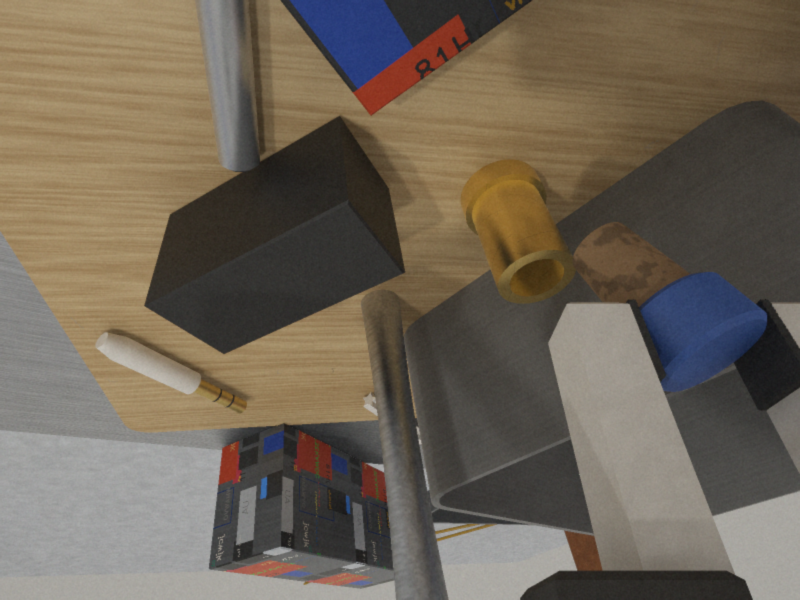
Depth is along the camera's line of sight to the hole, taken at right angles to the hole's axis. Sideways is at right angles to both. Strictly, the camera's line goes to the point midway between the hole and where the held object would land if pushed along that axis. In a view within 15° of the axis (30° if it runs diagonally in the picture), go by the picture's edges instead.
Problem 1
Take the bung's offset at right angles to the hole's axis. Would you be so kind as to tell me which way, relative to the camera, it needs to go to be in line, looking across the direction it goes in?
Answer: Away from the camera
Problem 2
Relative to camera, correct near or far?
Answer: Far
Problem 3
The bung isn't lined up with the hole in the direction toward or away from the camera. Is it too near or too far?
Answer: Too near
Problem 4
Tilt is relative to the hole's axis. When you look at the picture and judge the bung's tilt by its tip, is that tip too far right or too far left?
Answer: The tip is too far left.
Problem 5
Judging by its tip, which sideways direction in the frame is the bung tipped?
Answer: Left
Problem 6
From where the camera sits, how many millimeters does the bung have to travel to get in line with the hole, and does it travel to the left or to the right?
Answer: 15.1 mm, to the left
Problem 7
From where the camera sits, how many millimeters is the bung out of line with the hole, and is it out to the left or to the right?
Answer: 15.1 mm, to the right
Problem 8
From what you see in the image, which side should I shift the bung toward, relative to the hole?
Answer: The left
